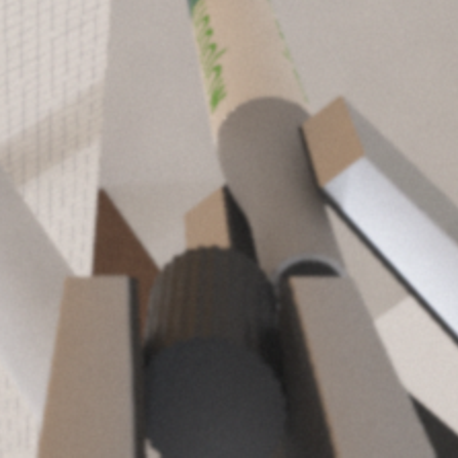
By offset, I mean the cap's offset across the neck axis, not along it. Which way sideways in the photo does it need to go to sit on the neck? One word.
right
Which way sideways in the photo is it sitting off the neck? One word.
left
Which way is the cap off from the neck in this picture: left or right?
left
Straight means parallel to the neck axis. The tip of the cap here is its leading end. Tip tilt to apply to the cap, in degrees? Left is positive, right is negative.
+5°
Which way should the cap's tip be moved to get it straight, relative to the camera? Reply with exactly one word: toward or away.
toward
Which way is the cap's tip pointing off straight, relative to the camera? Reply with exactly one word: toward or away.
away
